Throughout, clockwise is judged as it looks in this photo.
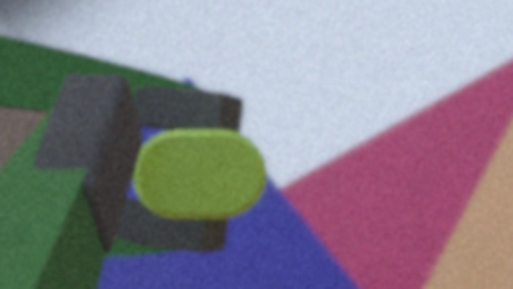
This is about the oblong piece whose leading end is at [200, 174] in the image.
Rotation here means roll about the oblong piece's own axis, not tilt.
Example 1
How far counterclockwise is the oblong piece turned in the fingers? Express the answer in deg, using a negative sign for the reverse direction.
7

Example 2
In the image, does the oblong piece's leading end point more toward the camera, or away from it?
toward
